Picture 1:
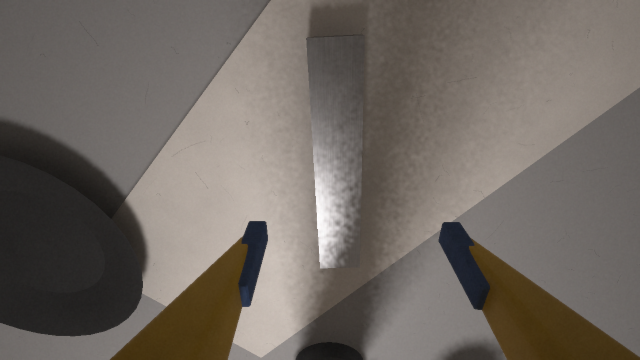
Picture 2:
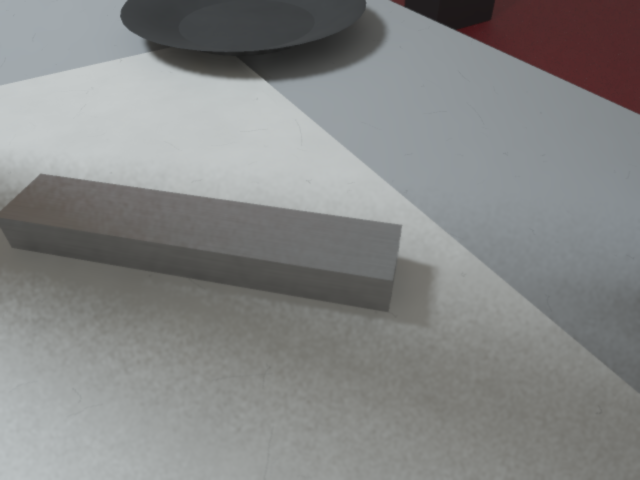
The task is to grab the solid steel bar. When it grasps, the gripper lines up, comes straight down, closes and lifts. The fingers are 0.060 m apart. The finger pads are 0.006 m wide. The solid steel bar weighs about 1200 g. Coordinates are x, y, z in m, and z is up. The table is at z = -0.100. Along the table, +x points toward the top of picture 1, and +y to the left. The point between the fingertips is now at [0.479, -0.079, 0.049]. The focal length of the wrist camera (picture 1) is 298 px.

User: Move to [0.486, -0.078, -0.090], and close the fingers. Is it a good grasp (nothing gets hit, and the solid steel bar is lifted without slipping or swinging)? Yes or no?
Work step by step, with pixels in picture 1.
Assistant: Open fingertips: [296, 110] and [376, 110]
Their height above the table: 0.010 m
Way in: clear.
The fingers overlap it by 0.011 m from their tips.
Width at the pads: 0.037 m
Once gripped, the pads press on it head-on.
Weight: about 1200 g
Center of mass: [337, 168], 0.048 m horizontally from the middle of where it's gripped
That's more twist than the pads can resist.
Answer: No

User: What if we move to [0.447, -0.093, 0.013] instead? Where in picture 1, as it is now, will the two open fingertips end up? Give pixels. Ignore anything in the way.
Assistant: [313, 238] and [431, 239]

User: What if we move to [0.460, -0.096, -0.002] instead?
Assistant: [318, 200] and [431, 200]

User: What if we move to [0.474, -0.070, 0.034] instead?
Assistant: [252, 215] and [401, 216]
